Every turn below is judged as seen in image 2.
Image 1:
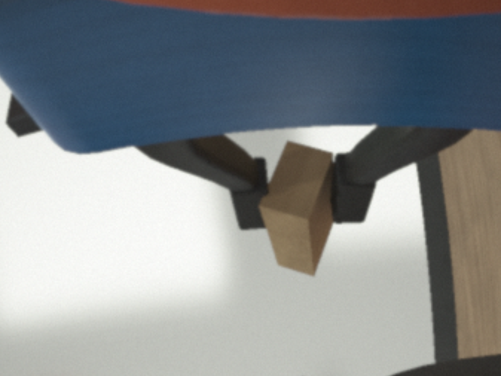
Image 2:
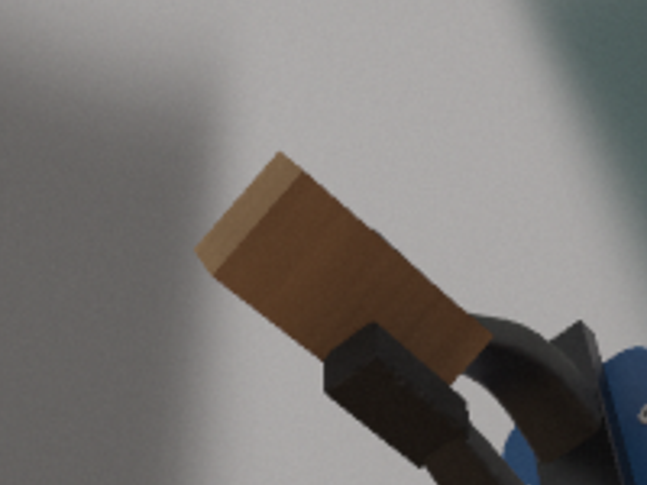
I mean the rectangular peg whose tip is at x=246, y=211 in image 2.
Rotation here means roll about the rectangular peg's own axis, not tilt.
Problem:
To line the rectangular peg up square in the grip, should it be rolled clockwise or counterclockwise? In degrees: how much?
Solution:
24° clockwise
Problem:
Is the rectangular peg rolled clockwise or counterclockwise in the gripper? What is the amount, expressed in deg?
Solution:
24° counterclockwise
